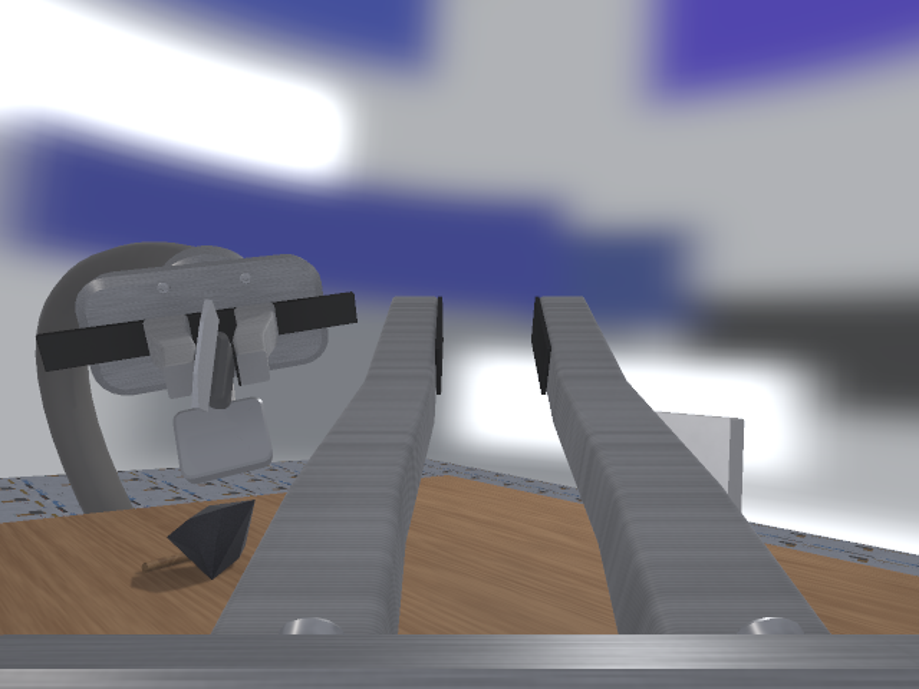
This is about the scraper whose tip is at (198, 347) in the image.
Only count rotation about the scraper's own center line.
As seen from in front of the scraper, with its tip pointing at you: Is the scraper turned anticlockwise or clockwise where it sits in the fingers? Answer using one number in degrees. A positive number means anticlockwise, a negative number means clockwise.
-16
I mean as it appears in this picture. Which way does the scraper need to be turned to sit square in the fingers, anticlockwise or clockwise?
anticlockwise
